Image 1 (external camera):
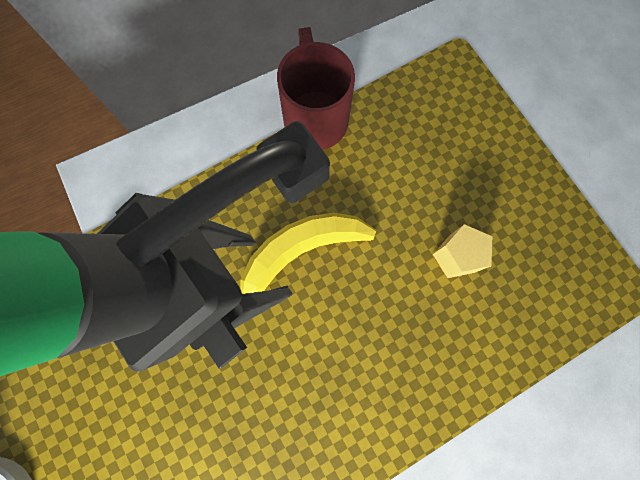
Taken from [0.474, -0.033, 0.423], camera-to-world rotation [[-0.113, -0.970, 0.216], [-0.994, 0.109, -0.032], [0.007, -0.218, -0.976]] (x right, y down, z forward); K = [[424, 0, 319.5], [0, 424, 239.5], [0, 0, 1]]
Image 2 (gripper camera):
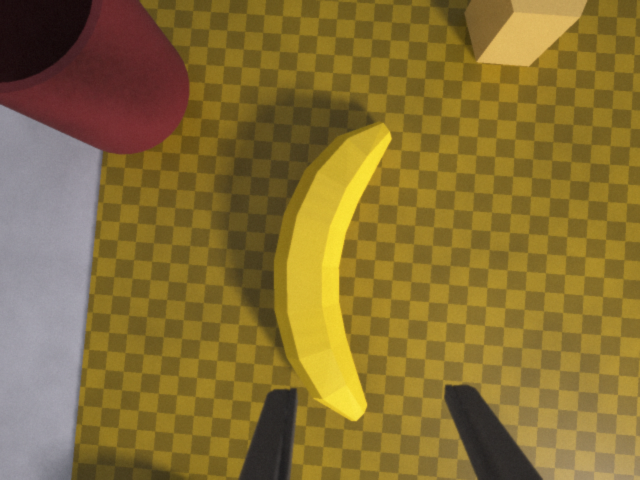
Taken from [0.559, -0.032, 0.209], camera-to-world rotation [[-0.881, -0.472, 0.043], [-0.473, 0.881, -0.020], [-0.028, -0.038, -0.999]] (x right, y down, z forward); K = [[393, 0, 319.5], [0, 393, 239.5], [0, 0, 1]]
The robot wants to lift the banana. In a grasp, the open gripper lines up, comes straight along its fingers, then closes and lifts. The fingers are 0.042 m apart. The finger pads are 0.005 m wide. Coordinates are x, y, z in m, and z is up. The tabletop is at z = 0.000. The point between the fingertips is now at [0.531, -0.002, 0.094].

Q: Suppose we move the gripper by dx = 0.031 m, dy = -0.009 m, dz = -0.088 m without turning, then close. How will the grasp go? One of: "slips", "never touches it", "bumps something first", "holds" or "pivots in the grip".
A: holds

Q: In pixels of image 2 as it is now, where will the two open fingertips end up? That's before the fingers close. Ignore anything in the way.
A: [267, 288] and [349, 286]

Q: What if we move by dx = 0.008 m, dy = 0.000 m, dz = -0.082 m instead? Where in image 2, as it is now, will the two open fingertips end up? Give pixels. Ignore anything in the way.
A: [297, 328] and [382, 326]

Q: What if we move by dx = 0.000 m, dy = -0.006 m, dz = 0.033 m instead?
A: [296, 426] and [503, 422]
